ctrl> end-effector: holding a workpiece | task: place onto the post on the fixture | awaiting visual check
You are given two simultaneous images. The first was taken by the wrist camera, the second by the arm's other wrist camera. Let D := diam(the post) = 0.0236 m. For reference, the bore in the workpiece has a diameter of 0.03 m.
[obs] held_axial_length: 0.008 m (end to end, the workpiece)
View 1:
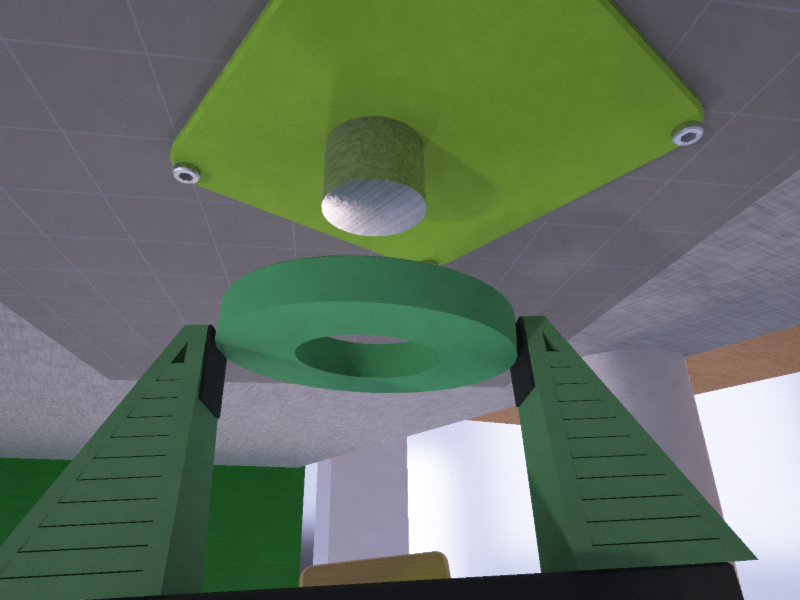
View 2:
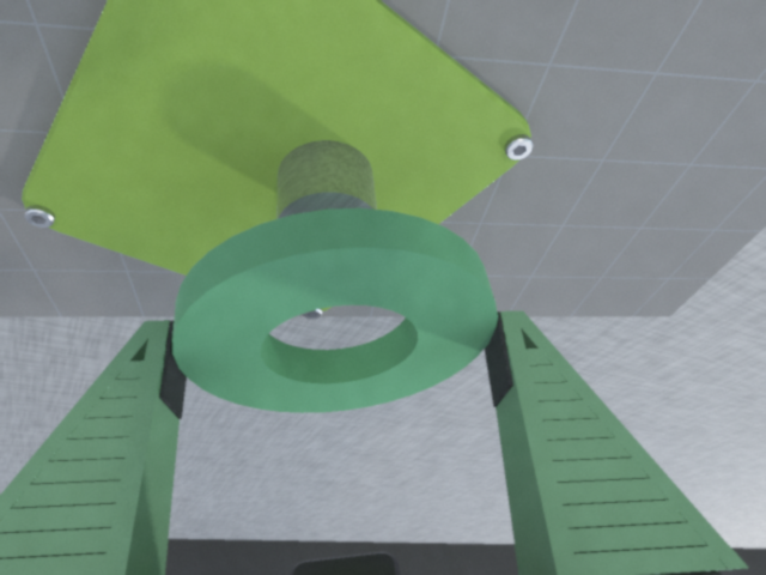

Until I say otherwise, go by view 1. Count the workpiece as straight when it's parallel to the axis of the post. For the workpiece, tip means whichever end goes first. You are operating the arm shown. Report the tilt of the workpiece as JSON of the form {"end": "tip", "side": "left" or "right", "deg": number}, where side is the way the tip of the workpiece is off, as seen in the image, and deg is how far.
{"end": "tip", "side": "right", "deg": 2.7}

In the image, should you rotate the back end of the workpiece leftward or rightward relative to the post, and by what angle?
Rightward, 2.7°

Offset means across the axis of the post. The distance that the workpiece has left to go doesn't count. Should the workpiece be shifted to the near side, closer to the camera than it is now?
Yes

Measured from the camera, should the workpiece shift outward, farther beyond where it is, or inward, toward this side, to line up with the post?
Inward

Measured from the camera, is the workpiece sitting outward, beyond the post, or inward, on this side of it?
Outward

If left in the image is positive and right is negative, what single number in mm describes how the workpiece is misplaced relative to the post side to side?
+0.7 mm

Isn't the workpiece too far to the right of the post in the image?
No
